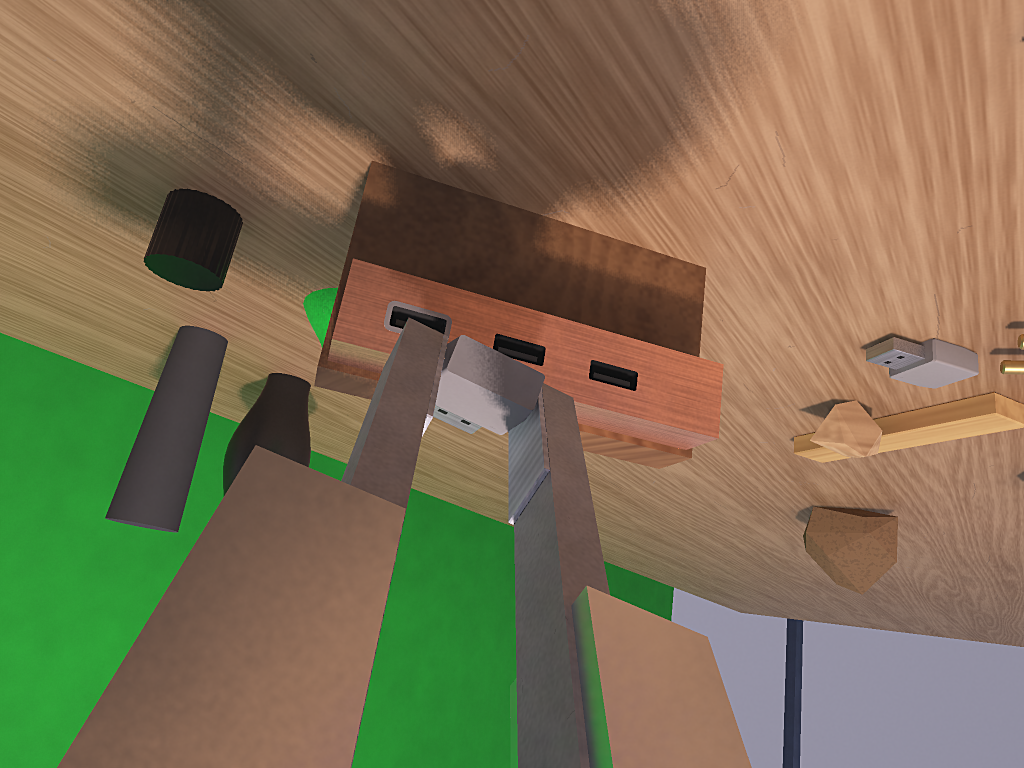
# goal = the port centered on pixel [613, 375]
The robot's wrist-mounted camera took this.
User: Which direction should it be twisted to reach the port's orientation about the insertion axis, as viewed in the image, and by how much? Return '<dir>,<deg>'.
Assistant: counterclockwise,11

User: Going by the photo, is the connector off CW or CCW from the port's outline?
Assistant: It's off 11° CW.

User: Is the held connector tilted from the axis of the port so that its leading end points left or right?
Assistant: left

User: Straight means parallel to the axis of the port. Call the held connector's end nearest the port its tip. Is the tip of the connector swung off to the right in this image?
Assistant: No.

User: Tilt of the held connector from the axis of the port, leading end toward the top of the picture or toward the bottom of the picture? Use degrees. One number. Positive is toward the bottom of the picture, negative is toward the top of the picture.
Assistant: 1

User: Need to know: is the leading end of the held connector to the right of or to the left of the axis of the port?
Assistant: left

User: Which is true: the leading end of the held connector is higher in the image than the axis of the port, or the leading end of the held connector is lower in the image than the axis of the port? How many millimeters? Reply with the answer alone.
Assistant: lower, 13 mm

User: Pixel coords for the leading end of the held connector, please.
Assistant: (450, 414)

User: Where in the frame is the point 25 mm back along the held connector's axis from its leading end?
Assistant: (488, 380)

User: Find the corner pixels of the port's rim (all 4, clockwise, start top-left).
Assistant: (591, 359), (638, 372), (636, 391), (588, 378)

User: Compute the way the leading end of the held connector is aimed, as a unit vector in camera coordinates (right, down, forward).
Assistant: [-0.35, 0.28, 0.90]

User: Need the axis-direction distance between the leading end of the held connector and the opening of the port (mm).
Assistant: 2 mm

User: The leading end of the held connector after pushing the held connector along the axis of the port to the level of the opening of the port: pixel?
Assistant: (448, 416)

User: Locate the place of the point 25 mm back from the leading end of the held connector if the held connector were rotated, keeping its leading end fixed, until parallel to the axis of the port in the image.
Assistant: (481, 382)

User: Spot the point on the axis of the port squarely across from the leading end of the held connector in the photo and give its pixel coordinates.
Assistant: (618, 372)

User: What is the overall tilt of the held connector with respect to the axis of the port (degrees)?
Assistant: 3°
